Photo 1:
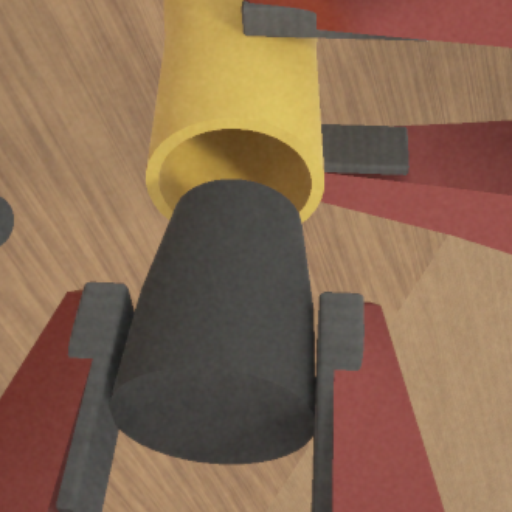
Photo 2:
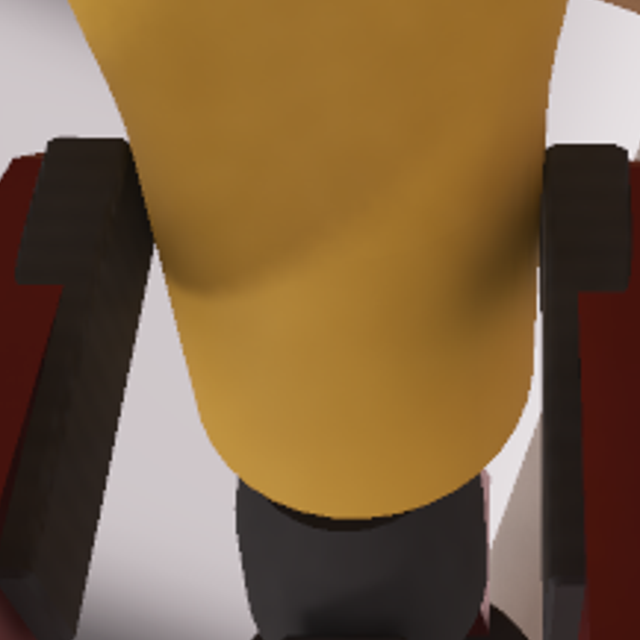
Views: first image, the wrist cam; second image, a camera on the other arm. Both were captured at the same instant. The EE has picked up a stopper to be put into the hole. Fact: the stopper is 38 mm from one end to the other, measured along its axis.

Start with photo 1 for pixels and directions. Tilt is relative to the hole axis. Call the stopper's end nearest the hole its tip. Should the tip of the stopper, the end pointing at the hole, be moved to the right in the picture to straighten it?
No
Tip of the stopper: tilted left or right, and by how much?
Right by 4°
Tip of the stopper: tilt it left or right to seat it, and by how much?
Left by 4°
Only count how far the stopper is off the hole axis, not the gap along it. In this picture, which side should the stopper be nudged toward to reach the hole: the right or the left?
It should be nudged toward the left.
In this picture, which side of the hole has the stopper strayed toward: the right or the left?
It has strayed toward the right.
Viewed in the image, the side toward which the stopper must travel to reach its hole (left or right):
Left
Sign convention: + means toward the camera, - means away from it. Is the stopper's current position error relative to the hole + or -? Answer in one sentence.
The error is +.
